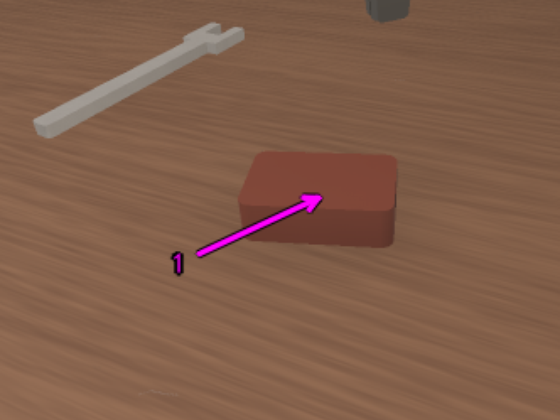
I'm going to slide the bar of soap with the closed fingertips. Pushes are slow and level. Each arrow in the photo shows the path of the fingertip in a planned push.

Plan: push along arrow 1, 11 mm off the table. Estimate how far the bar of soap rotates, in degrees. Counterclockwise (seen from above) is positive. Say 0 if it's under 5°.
-21
